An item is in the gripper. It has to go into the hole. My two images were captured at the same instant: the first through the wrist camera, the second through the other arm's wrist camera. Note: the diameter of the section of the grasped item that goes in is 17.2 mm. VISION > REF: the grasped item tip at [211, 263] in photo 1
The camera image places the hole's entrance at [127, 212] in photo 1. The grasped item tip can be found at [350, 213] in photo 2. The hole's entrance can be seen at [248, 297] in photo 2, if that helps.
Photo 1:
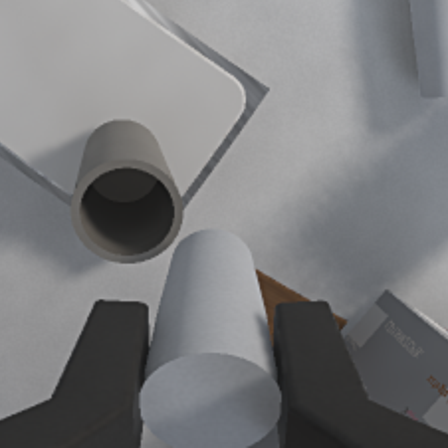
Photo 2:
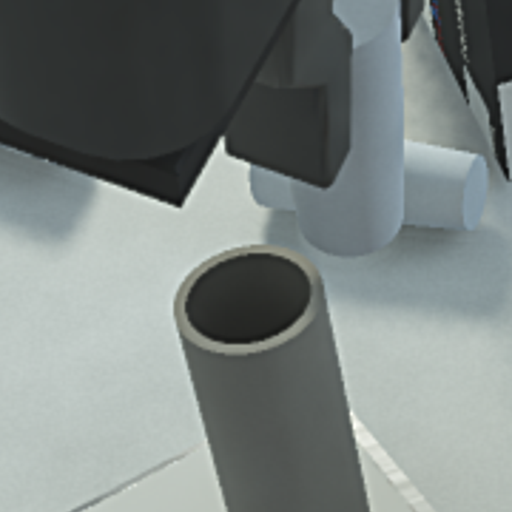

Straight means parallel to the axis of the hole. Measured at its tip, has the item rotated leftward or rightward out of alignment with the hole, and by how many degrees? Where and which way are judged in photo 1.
Rightward, 10°
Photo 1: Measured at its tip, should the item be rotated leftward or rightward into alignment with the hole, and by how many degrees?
Leftward, 10°
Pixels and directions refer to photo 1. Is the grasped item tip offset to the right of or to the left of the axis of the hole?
Right
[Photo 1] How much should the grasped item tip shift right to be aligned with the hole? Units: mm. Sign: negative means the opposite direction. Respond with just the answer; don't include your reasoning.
-12.4
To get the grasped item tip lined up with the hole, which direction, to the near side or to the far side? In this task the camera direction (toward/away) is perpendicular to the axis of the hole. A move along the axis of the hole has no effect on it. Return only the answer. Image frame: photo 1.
Near side
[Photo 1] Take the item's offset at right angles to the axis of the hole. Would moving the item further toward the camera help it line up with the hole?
Yes
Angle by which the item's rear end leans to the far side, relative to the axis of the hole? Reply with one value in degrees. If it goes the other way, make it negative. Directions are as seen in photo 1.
6
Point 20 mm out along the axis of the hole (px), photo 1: [129, 242]
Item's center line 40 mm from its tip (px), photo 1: [210, 388]
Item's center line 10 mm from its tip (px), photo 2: [345, 169]
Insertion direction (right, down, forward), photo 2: [0.16, 0.79, 0.59]
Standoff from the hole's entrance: 4.3 mm
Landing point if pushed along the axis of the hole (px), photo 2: [354, 236]
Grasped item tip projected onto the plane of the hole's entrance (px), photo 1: [208, 256]
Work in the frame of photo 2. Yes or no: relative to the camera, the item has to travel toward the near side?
Yes
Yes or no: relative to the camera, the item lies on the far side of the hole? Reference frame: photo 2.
Yes
